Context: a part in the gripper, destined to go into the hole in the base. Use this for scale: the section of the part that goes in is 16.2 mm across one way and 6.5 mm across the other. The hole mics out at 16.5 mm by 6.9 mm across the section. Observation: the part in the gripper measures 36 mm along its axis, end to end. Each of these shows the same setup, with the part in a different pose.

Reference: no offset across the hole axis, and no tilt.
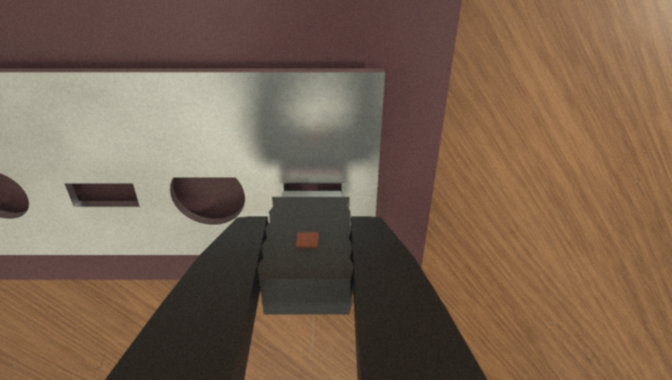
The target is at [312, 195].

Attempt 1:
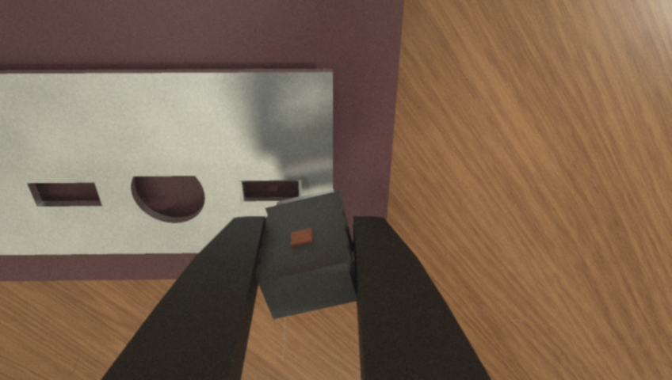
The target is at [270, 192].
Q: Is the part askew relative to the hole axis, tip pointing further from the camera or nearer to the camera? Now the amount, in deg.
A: Further, 4°
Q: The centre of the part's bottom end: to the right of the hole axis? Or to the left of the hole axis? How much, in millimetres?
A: Right, 11.0 mm
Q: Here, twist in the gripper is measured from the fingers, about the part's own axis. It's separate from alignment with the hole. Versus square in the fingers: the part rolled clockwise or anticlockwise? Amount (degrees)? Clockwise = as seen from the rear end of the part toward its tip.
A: Anticlockwise, 13°
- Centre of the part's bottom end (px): [308, 204]

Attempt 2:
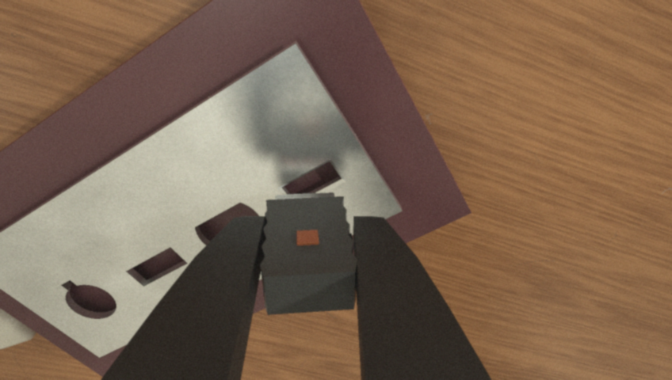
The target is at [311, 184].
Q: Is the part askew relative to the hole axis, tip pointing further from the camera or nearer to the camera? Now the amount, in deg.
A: Further, 2°
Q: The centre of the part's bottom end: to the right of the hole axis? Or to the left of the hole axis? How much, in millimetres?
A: Left, 1.6 mm
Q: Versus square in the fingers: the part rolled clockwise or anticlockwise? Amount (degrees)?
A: 0°
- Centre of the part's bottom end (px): [305, 203]

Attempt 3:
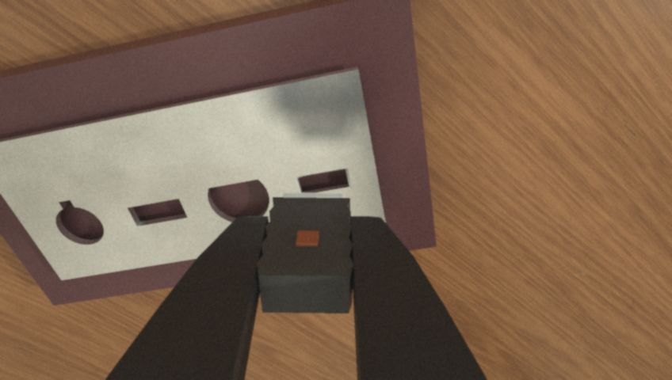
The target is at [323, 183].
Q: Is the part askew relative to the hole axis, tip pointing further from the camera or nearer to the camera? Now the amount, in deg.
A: 0°
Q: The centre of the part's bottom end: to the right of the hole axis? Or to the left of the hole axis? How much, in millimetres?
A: Left, 2.7 mm
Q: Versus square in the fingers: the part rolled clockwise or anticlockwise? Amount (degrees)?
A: Clockwise, 1°
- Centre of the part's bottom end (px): [313, 202]

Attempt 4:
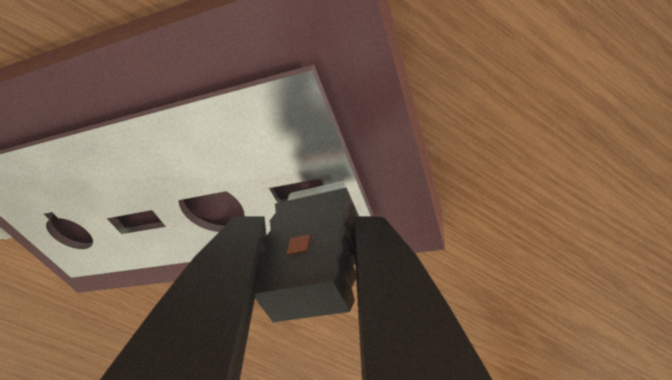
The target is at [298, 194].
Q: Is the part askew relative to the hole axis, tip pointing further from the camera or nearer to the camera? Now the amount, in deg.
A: Further, 3°
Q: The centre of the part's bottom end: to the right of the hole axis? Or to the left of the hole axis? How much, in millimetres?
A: Right, 6.4 mm
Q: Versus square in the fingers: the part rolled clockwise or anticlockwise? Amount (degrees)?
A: Anticlockwise, 20°
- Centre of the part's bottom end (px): [320, 195]
